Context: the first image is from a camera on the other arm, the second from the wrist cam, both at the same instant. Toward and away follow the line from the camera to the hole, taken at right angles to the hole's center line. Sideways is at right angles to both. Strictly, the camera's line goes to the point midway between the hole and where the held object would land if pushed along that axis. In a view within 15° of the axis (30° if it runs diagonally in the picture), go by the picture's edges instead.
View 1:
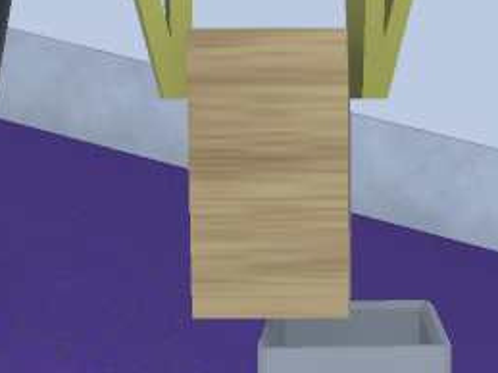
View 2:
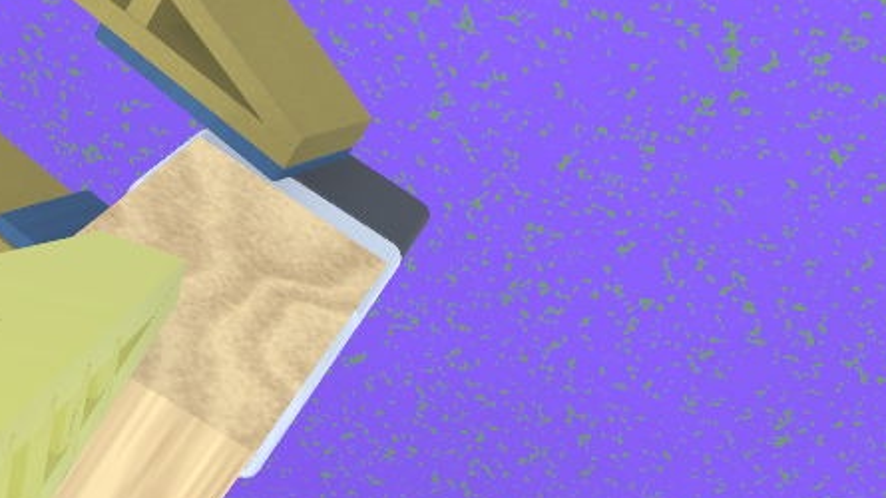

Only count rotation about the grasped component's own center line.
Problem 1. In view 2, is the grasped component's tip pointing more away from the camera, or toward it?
away
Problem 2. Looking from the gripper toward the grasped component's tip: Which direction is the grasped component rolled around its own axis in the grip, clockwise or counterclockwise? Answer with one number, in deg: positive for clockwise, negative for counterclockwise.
18
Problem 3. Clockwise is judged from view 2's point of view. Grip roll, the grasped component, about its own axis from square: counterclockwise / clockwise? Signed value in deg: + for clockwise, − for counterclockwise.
18
